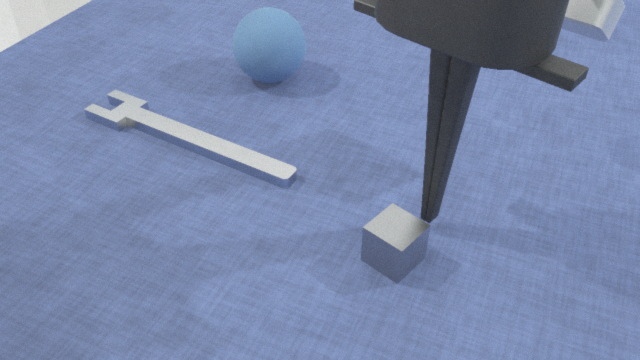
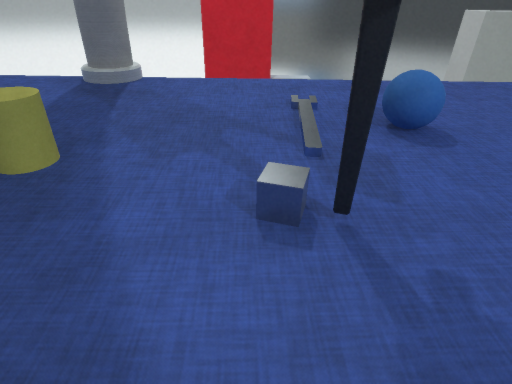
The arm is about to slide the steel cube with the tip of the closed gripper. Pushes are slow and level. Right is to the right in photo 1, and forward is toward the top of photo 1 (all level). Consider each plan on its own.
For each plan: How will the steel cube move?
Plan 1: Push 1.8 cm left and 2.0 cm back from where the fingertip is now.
It slides along with almost no turn.
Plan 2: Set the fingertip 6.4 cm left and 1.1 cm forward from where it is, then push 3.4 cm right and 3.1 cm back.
It slides along with almost no turn.
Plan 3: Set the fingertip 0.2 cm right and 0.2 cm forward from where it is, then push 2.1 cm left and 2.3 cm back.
It slides along with almost no turn.
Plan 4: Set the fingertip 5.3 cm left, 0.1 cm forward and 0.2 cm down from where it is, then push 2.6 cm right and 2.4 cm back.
It slides along with almost no turn.
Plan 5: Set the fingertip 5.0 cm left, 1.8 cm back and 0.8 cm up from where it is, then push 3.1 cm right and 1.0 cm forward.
It slides, and turns clockwise by about 25° (seen from above).
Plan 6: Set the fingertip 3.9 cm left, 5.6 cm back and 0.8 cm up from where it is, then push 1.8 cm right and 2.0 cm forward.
It slides, and turns counterclockwise by about 20° (seen from above).
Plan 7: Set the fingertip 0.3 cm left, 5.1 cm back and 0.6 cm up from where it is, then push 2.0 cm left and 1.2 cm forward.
It slides, and turns clockwise by about 15° (seen from above).
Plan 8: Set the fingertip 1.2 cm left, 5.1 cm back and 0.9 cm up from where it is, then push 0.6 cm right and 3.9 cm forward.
It slides, and turns counterclockwise by about 30° (seen from above).
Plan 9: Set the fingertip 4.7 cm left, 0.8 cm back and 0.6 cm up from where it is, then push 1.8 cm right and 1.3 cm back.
It slides along with almost no turn.
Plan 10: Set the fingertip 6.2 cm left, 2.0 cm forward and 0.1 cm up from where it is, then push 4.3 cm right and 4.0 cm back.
It slides, and turns clockwise by about 25° (seen from above).
